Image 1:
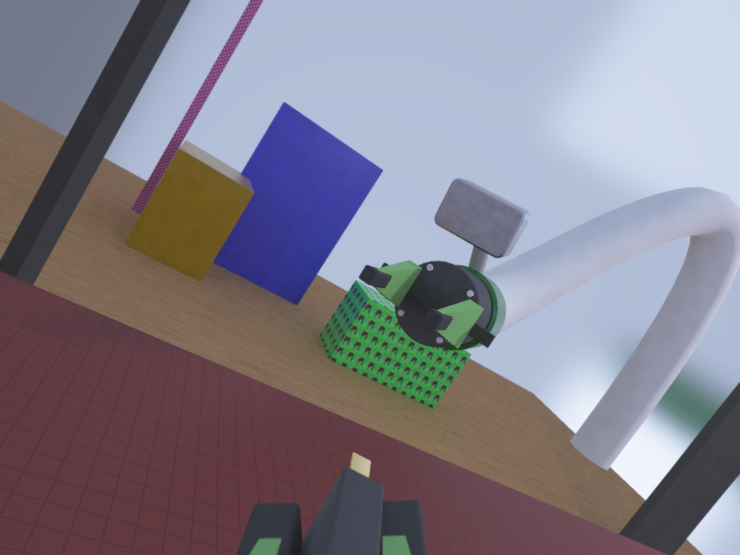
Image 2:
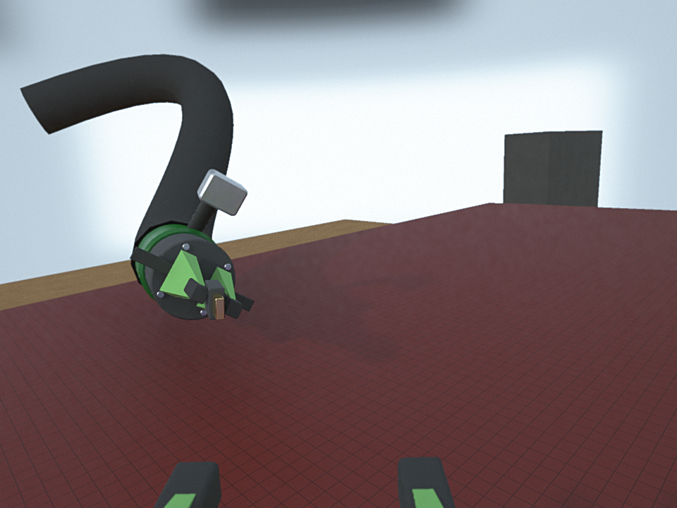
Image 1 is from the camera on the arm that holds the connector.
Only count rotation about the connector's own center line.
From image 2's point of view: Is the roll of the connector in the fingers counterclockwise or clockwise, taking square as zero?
counterclockwise
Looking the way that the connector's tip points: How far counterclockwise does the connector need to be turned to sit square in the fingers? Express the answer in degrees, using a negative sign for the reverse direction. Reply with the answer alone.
+29
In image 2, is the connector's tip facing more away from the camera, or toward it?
toward
